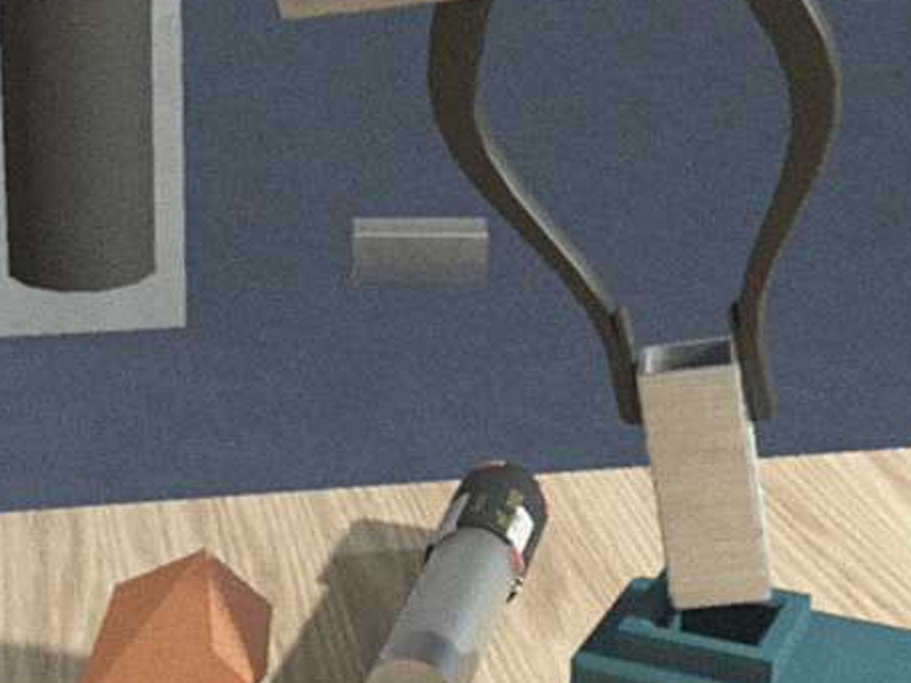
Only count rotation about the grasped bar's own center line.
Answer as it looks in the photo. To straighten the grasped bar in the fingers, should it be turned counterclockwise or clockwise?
Clockwise
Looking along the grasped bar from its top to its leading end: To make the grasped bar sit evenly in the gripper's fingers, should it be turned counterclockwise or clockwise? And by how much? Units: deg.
15° clockwise
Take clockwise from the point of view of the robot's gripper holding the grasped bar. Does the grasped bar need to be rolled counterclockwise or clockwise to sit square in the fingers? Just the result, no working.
Clockwise
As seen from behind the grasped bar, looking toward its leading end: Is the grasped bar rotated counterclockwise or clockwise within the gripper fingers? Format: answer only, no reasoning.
Counterclockwise
